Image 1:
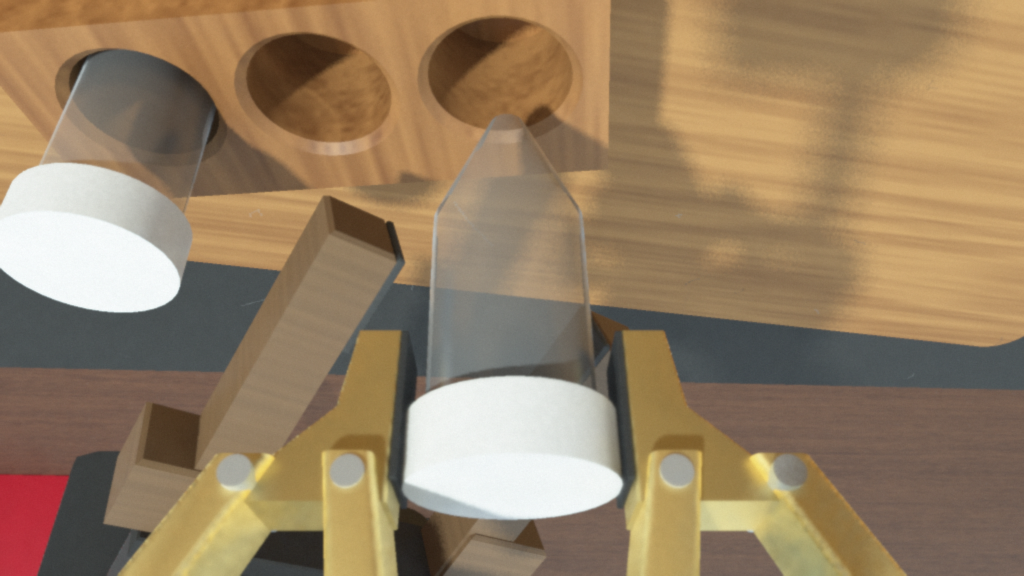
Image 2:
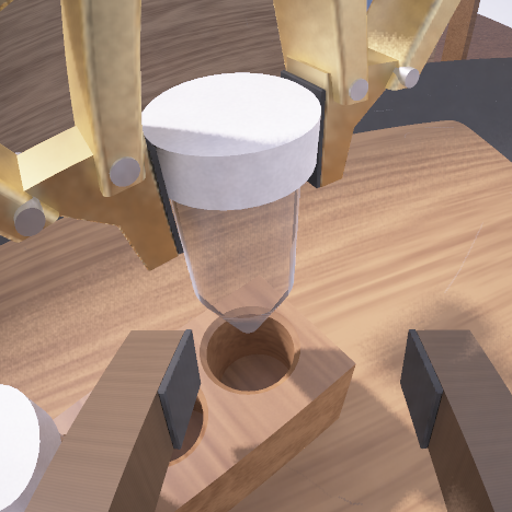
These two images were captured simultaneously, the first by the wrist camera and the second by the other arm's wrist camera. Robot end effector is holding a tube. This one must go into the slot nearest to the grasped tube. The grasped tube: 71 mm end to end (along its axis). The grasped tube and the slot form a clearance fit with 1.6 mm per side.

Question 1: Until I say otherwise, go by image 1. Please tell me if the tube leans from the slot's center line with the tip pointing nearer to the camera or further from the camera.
nearer
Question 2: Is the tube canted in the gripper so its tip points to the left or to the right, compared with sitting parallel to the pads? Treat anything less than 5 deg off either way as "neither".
neither
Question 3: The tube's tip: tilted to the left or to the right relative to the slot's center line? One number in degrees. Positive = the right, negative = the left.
-1
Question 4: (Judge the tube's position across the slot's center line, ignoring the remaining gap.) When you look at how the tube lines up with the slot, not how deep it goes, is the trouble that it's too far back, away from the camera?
No
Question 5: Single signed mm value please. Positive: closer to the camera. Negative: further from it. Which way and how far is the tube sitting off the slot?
0.8
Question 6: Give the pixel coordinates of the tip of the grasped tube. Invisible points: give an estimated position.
[506, 126]
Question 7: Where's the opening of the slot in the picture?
[500, 85]
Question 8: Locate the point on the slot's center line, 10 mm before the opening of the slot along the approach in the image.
[500, 120]
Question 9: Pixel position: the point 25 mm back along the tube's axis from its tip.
[508, 231]
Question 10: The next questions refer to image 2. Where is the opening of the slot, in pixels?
[249, 347]
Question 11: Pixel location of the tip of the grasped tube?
[248, 323]
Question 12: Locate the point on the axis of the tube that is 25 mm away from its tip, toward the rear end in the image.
[242, 271]
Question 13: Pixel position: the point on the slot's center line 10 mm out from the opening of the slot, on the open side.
[246, 331]
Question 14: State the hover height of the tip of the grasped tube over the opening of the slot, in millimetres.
12.3
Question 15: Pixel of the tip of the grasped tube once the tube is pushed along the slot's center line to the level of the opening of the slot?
[251, 343]
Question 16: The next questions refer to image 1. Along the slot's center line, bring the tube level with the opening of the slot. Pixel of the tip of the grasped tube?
[506, 82]
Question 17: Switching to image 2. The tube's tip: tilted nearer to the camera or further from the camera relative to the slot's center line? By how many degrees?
1 deg further
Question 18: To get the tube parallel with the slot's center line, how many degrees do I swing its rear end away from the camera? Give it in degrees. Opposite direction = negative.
1
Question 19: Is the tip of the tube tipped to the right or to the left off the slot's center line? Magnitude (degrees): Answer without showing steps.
1 deg left
